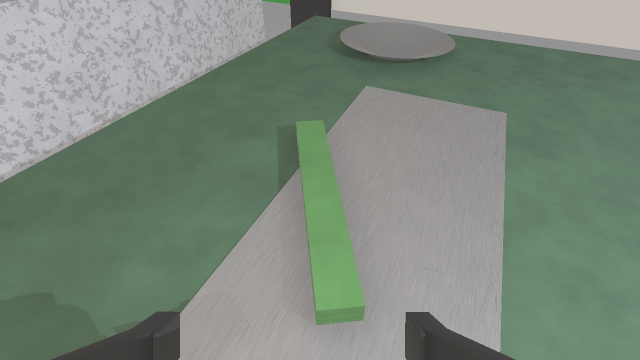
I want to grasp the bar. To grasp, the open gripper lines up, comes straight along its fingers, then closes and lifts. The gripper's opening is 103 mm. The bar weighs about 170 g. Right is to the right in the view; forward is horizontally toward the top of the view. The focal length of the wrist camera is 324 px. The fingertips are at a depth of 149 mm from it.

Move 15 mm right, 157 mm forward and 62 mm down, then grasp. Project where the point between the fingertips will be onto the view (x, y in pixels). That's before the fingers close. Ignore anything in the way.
(322, 197)

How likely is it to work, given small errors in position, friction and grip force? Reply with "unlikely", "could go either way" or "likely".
likely

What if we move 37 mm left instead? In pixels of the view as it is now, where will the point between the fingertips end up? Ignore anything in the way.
(212, 333)

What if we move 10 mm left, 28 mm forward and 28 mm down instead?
(281, 308)

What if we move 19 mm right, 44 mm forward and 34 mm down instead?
(330, 288)

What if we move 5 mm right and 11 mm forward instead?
(305, 312)

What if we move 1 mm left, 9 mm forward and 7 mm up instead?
(292, 308)
